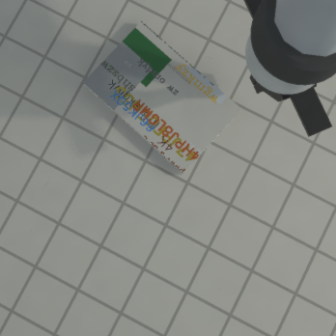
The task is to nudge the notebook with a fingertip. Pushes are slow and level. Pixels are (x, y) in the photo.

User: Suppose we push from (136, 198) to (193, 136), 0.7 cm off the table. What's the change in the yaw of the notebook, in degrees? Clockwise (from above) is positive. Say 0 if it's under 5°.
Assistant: -26
